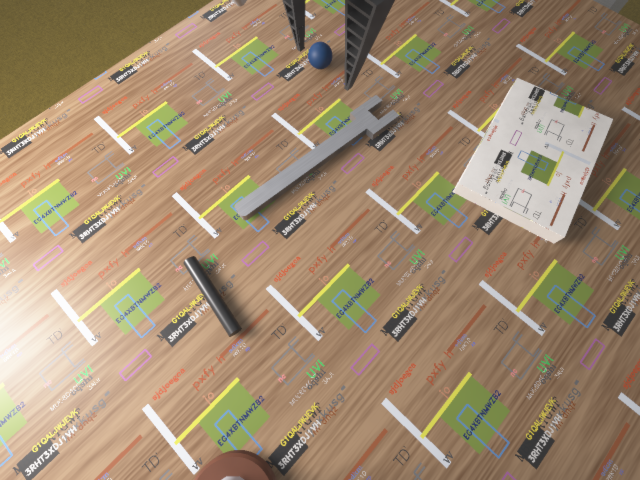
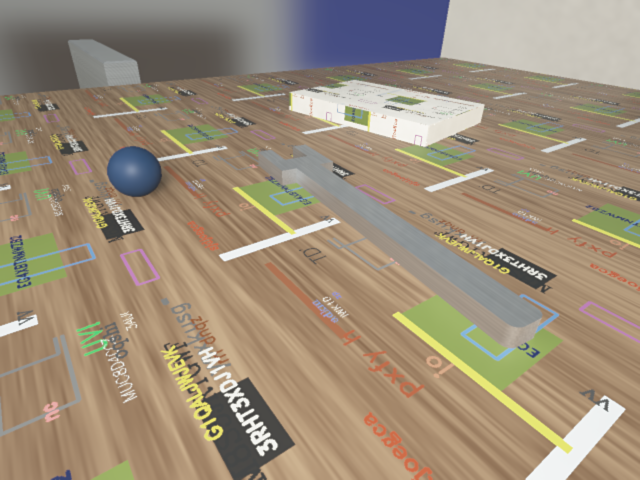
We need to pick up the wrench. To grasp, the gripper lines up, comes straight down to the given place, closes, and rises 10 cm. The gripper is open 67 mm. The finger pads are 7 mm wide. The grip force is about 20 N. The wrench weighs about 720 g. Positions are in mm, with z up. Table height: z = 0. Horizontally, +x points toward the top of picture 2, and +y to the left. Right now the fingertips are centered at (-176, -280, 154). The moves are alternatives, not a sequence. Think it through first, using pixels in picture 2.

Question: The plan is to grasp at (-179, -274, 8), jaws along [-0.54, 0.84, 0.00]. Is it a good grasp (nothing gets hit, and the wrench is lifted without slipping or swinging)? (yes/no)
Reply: Open fingertips: (304, 218) and (379, 198)
Their height above the table: 8 mm
Way in: clear.
The fingers overlap it by 6 mm from their tips.
Width at the pads: 22 mm
Once gripped, the pads press on it head-on.
Weight: about 720 g
Center of mass: (353, 206), 1 mm horizontally from the middle of where it's gripped
The pads can hold that.
Answer: yes

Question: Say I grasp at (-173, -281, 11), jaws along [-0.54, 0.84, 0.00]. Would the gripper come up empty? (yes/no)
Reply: Open fingertips: (314, 211) and (388, 191)
Their height above the table: 11 mm
Way in: clear.
The fingers overlap it by 3 mm from their tips.
Width at the pads: 22 mm
Once gripped, the pads press on it head-on.
Weight: about 720 g
Center of mass: (353, 206), 1 mm horizontally from the middle of where it's gripped
The pads can hold that.
Answer: no
